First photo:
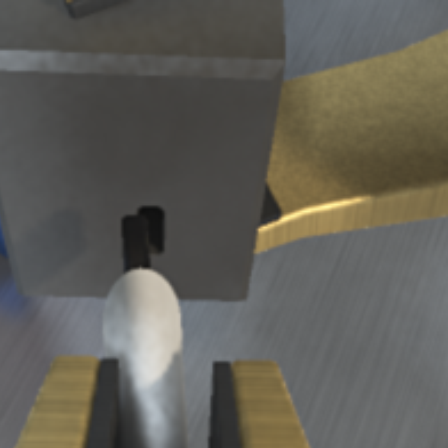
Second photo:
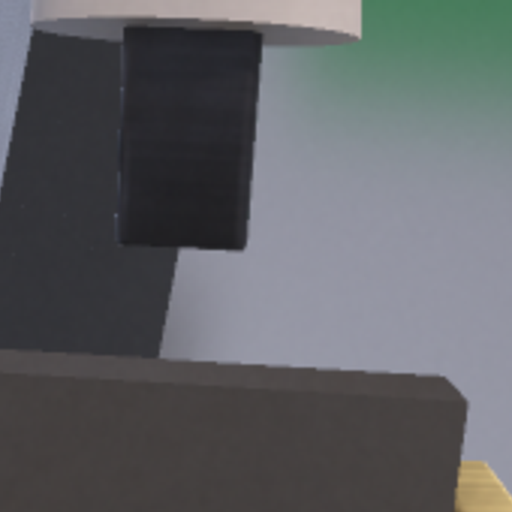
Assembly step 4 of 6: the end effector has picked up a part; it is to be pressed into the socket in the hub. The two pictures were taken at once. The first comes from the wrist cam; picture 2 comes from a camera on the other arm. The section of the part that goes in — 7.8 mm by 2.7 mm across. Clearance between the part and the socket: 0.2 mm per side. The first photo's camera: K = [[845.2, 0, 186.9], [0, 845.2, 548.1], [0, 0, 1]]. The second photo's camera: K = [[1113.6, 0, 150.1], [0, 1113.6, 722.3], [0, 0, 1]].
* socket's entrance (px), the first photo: (150, 231)
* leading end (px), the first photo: (134, 239)
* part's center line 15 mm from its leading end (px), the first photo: (144, 362)
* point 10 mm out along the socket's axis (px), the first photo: (148, 305)
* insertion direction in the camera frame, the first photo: [0.01, -0.94, 0.34]
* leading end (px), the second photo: (181, 248)
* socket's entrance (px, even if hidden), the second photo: (63, 357)
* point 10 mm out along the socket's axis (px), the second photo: (69, 175)
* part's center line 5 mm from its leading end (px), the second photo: (186, 154)
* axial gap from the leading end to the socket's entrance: 6.6 mm
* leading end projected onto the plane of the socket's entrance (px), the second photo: (174, 364)
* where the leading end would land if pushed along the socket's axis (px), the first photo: (136, 189)

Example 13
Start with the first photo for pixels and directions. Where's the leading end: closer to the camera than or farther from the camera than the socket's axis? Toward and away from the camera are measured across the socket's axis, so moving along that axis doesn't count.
closer

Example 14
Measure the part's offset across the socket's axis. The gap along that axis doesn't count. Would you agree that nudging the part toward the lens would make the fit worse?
Yes

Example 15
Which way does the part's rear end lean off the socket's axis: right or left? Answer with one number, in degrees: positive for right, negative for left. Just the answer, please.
6

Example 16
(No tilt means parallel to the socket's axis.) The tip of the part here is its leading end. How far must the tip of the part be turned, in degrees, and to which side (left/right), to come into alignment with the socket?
6 degrees, right
